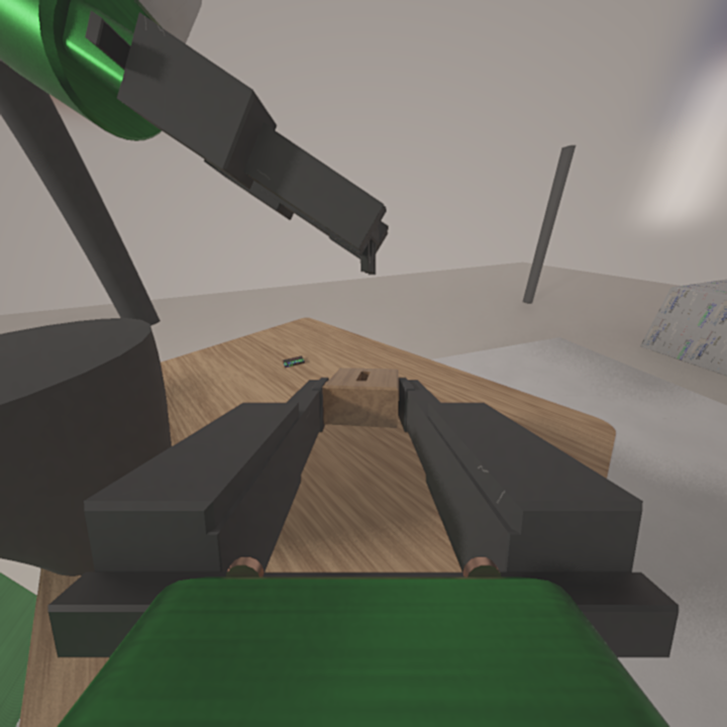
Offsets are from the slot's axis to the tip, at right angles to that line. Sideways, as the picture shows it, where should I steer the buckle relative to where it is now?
Further left
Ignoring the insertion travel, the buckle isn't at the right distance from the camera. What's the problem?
It's too far from the camera.
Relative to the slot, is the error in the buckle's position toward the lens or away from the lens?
Away from the lens
